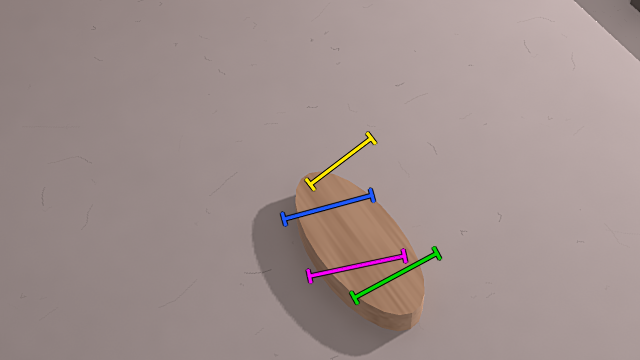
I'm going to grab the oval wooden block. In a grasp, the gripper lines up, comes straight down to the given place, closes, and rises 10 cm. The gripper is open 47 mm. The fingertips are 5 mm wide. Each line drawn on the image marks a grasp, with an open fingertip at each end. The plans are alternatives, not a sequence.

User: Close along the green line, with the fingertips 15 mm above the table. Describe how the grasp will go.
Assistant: The fingers miss it, and close on air.

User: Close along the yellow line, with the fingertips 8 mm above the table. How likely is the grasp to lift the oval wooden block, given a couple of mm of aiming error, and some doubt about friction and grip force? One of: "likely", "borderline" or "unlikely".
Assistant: unlikely

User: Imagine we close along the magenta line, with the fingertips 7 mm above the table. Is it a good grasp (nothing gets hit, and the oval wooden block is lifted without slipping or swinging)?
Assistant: No.
